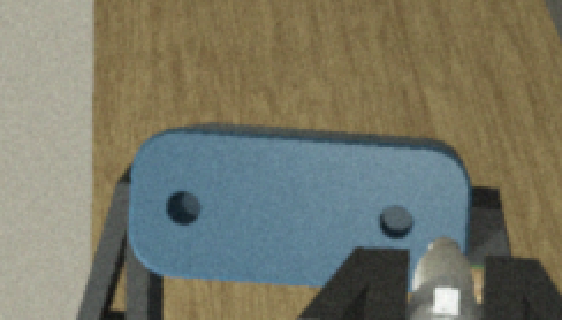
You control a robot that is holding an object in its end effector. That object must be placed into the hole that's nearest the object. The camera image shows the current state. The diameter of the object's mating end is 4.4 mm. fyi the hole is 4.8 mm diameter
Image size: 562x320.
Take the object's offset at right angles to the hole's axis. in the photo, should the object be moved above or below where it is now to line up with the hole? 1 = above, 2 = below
1
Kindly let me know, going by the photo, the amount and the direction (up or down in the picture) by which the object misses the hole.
Down, 2 mm
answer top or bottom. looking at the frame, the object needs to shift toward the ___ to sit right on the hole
top
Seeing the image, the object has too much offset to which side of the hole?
The right
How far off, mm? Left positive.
-7 mm
